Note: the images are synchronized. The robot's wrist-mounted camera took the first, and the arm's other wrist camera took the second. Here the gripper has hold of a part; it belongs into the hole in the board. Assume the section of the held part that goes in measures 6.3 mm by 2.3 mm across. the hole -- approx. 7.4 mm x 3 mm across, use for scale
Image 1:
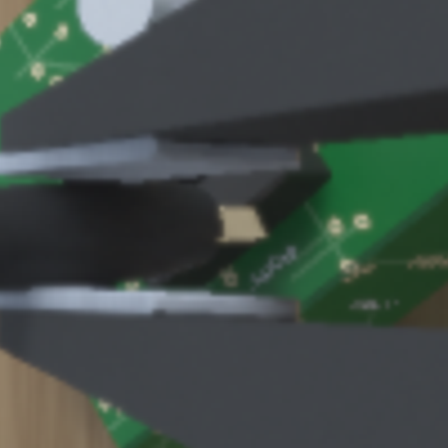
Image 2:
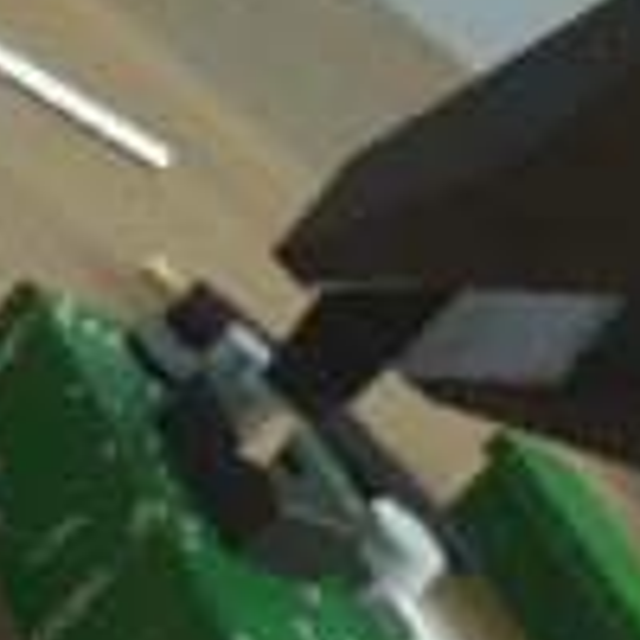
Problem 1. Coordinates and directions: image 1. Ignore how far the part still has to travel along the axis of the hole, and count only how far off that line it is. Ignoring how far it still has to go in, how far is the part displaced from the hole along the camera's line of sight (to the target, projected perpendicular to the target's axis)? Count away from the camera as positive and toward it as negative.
-5.0 mm
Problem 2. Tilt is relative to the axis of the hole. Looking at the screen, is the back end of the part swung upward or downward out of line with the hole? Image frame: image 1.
downward
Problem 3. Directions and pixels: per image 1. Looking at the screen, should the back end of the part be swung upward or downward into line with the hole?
upward
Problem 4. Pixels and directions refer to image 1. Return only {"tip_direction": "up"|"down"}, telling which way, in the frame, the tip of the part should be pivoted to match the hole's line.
{"tip_direction": "down"}
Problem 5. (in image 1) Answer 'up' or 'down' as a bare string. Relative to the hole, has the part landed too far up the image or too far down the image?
down
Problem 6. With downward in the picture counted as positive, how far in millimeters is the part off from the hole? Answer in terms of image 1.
+3.4 mm
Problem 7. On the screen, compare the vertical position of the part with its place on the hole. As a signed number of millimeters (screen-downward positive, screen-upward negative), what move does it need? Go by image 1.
-3.4 mm
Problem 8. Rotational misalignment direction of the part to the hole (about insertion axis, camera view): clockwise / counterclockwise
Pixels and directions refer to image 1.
clockwise
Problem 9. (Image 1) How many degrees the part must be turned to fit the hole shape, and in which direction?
36.3° counterclockwise
